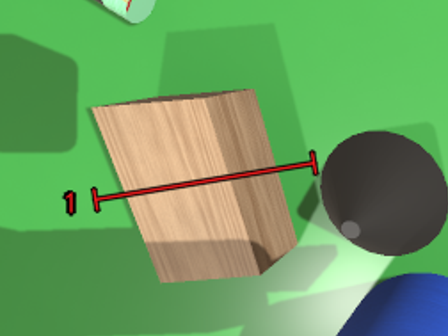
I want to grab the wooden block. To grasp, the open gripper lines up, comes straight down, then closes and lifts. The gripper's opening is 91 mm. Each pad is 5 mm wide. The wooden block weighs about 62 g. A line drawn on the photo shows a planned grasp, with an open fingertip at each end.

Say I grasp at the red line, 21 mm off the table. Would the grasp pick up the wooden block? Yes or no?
Yes
